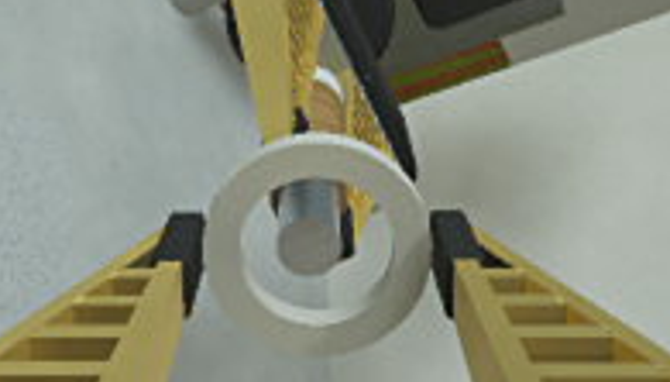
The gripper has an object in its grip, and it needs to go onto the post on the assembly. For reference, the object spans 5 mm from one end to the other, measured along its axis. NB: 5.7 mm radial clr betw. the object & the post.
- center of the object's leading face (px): (316, 239)
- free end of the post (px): (308, 247)
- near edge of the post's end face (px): (308, 217)
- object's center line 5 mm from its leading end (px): (316, 252)
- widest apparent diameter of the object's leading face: 222 px
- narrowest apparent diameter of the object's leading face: 207 px
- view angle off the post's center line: 25 degrees
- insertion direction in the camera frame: [0.04, -0.29, 0.96]
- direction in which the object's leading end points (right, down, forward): [0.05, -0.24, 0.97]
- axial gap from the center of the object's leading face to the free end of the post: 23.8 mm
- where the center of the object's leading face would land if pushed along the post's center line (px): (316, 180)

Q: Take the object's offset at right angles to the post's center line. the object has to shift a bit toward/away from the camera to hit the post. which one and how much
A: away, 12.4 mm

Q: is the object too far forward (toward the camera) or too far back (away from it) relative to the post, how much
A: too far forward, 12.4 mm
